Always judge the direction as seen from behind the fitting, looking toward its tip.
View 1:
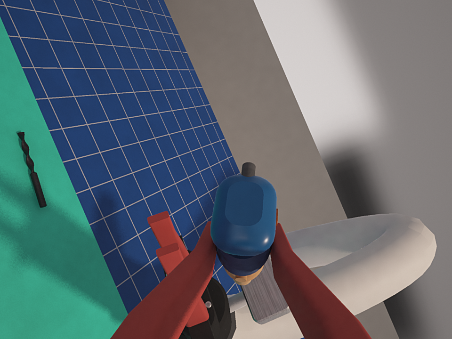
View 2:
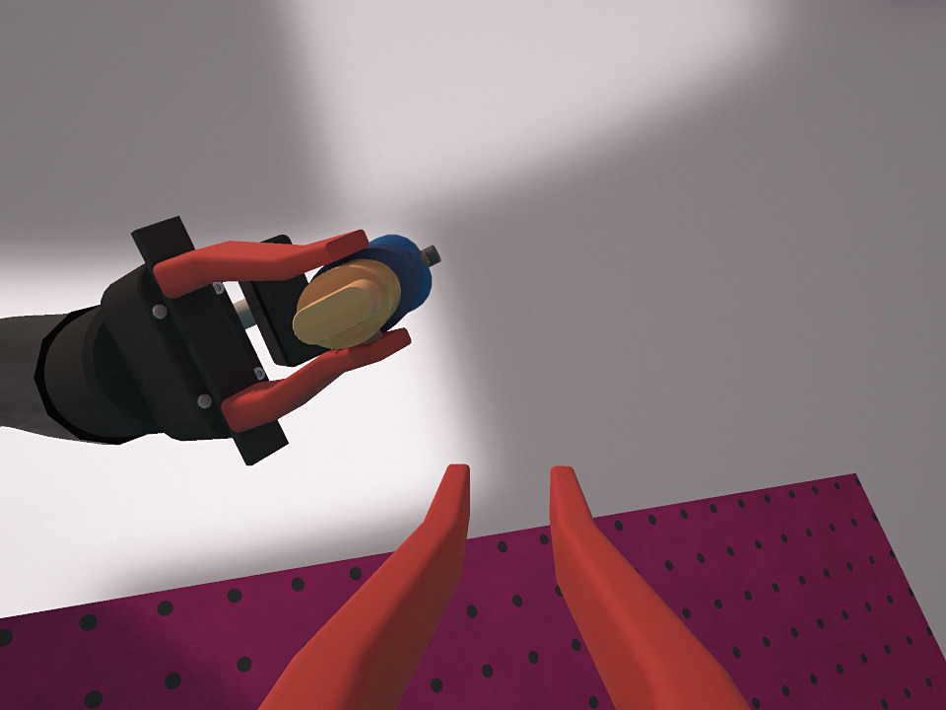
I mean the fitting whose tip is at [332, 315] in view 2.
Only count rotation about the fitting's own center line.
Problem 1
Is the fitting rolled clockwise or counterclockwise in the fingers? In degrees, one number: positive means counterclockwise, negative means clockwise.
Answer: -4.4

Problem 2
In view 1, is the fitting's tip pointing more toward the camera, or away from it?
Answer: away

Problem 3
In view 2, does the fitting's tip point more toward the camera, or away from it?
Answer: toward
